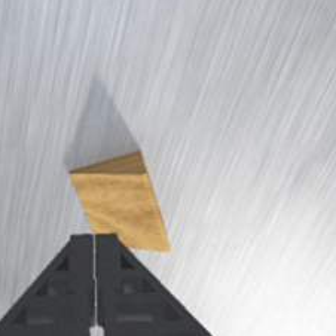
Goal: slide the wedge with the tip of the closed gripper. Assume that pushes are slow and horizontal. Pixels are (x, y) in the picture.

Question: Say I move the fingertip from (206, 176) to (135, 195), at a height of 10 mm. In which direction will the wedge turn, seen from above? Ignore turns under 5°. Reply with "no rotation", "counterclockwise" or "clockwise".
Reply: counterclockwise
